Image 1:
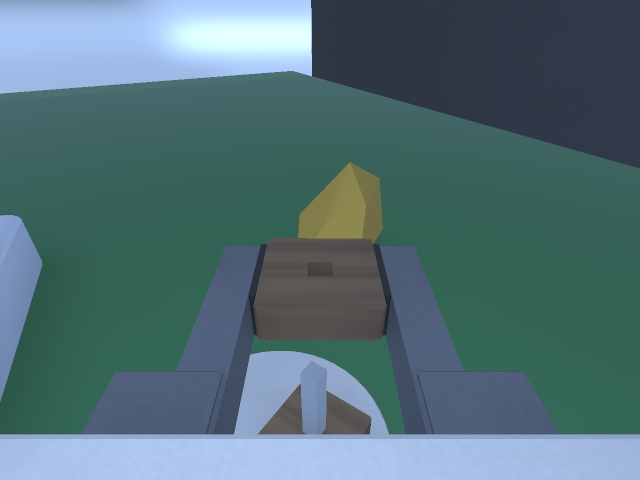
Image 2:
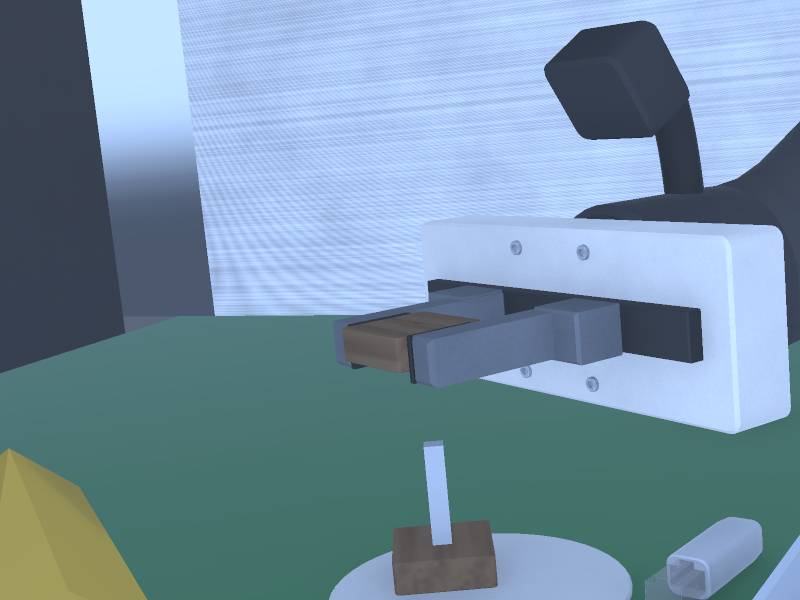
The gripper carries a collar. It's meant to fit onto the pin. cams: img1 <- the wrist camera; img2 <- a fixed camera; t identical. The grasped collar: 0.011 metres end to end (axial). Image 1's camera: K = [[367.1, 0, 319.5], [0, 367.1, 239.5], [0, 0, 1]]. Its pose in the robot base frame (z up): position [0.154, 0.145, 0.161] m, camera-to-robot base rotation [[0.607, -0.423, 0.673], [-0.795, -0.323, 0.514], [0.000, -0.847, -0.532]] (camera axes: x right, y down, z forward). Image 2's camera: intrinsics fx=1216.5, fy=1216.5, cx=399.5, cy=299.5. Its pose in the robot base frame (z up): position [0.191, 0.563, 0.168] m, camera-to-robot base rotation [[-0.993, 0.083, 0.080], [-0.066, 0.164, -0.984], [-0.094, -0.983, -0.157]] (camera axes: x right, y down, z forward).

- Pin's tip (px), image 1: (313, 371)
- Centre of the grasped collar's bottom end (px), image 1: (319, 298)
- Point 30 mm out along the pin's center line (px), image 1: (312, 300)
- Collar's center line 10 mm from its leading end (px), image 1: (320, 270)
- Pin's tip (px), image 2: (433, 443)
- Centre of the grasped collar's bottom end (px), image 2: (413, 357)
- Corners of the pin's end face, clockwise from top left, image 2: (423, 441), (442, 440), (443, 445), (423, 447)
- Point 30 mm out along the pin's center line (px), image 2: (424, 350)
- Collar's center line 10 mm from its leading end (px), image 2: (410, 325)
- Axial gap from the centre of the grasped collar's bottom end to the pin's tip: 28.1 mm
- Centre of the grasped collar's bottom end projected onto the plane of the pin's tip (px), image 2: (421, 444)
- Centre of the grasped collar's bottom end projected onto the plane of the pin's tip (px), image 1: (319, 363)
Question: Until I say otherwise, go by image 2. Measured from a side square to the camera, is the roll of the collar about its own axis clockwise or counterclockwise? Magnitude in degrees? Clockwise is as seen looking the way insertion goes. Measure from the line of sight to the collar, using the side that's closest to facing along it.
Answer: 33° counterclockwise
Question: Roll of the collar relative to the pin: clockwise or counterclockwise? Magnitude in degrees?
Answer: 34° counterclockwise
